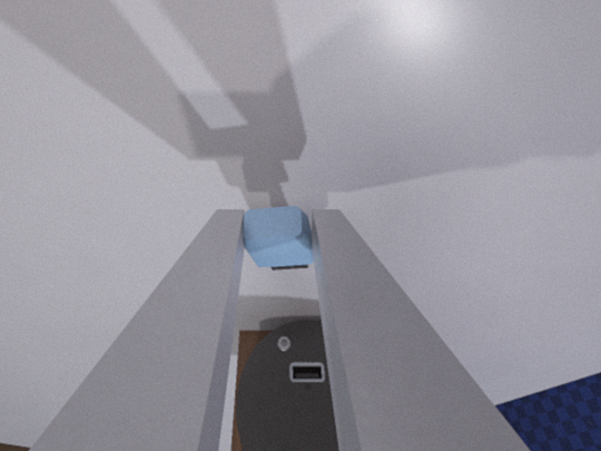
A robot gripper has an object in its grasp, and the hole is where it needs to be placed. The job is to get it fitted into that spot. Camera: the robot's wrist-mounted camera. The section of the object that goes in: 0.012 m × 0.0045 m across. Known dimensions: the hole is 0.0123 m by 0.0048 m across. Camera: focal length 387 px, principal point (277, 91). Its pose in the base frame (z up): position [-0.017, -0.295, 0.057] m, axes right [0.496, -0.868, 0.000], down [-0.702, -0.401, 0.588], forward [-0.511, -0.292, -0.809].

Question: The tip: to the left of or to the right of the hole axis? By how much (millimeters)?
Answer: left, 9 mm
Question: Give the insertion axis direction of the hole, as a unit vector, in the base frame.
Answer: [-0.87, -0.50, 0.00]
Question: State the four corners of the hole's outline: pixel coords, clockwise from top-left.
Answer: (292, 365), (321, 365), (322, 379), (292, 379)
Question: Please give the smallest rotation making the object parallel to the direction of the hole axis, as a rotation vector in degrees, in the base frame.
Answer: [-7, 12, -9]
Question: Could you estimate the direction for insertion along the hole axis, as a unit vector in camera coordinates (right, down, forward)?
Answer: [0.00, 0.81, 0.59]
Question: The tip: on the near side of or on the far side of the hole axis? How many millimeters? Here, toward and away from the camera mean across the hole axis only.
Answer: far side, 5 mm
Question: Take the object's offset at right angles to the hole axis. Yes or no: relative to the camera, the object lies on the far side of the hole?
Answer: Yes
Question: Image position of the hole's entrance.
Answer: (307, 372)
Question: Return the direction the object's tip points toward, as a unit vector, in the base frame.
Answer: [-0.75, -0.61, -0.24]
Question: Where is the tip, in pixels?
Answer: (290, 262)
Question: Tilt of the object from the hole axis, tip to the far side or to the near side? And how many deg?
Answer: far side, 15 degrees
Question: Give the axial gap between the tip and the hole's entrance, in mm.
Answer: 73 mm
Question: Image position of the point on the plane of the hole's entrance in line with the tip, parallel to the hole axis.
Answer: (286, 354)
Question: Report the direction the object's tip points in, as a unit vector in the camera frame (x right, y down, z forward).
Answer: [0.16, 0.63, 0.76]
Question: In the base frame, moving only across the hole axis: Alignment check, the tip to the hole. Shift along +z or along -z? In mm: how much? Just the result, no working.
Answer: +z, 7 mm
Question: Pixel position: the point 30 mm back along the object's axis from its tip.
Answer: (275, 228)
